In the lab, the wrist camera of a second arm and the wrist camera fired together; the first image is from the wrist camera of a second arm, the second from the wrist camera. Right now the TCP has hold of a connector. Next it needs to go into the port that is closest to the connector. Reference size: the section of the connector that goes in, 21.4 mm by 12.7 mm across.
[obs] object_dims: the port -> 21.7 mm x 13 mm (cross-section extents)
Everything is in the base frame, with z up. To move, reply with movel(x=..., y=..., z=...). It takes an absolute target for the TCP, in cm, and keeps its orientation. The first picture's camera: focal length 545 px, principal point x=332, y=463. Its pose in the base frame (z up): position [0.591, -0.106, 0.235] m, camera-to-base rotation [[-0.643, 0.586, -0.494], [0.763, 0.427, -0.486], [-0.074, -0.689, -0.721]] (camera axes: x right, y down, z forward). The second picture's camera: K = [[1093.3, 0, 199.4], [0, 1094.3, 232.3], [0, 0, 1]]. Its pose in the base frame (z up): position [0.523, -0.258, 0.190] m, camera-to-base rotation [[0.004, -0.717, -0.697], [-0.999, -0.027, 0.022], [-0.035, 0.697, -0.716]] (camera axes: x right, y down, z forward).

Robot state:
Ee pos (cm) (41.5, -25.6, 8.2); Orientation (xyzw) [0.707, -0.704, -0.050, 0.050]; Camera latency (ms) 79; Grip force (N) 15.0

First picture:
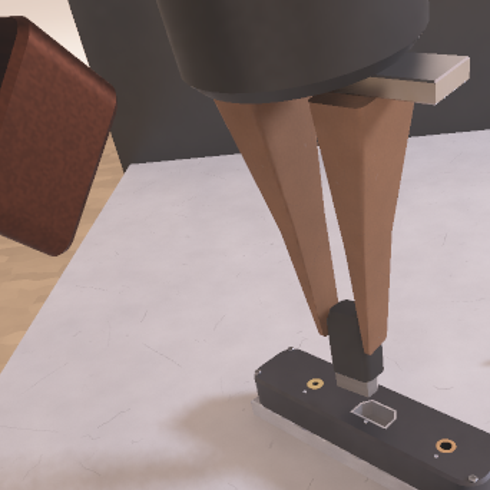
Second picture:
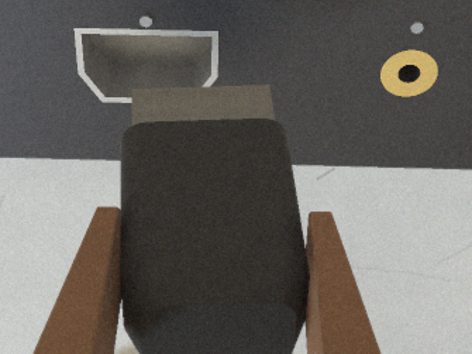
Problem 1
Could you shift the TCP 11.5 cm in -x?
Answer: movel(x=30.0, y=-25.6, z=8.2)

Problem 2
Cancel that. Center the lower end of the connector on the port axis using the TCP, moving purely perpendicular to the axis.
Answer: movel(x=41.4, y=-24.6, z=8.2)

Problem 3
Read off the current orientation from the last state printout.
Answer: [0.707, -0.704, -0.050, 0.050]
